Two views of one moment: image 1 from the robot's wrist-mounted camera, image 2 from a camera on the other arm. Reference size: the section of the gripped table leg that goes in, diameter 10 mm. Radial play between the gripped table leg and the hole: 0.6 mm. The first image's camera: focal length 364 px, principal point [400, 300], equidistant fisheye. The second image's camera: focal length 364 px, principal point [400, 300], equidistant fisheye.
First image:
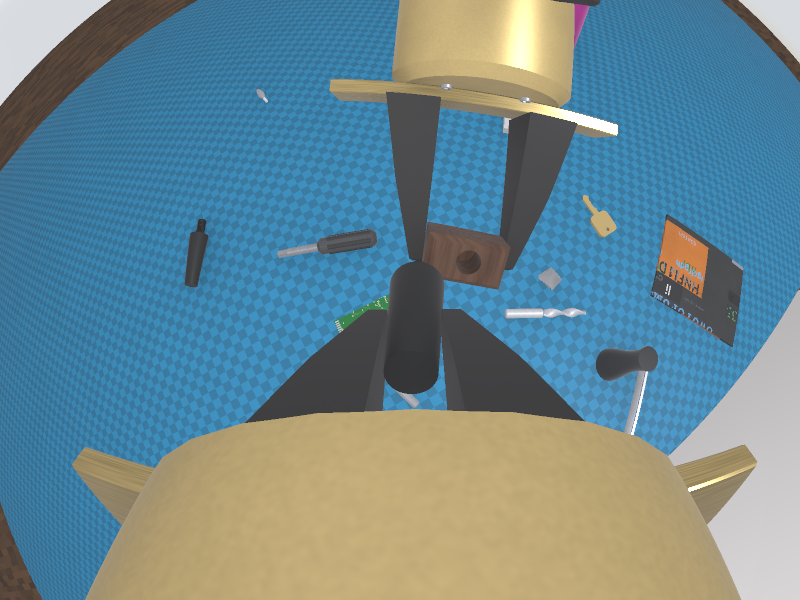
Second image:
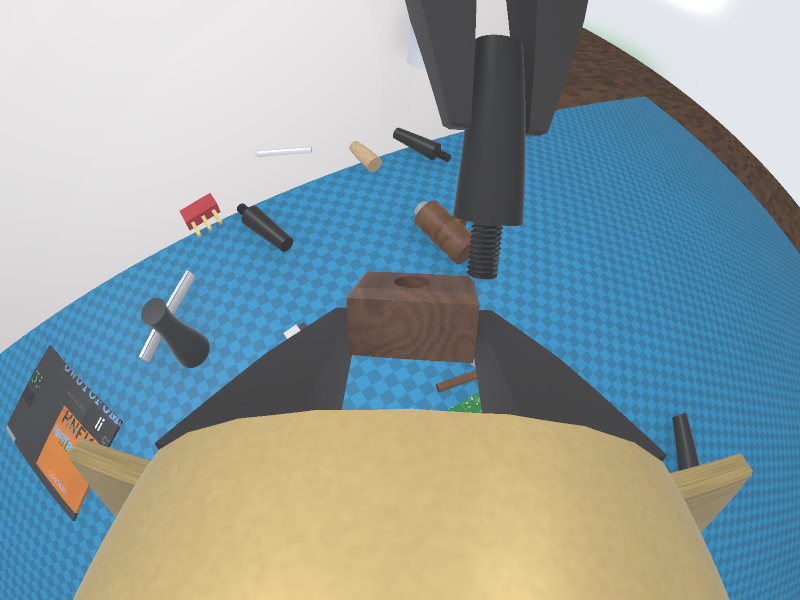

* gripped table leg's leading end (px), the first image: [418, 270]
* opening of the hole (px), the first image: [468, 262]
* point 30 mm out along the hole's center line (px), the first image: [480, 291]
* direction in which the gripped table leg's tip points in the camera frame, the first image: [0.07, -0.44, 0.90]
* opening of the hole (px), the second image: [412, 281]
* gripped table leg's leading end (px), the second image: [481, 274]
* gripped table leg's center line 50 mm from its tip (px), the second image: [496, 111]
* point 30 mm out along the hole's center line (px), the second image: [414, 178]
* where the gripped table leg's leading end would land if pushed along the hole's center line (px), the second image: [481, 277]
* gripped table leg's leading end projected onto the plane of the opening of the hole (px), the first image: [418, 269]
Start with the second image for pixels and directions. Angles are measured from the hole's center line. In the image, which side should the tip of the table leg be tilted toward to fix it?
Right
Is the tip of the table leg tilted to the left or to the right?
The tip is tilted to the left.
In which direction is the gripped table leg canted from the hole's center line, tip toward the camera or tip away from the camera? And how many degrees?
0°
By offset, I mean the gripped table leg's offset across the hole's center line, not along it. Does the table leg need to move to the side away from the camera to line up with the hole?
No
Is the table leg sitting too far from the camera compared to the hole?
Yes
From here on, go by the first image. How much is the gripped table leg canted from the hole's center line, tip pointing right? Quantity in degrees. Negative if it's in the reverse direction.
2
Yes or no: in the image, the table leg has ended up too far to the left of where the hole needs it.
Yes
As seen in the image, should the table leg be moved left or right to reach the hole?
Right
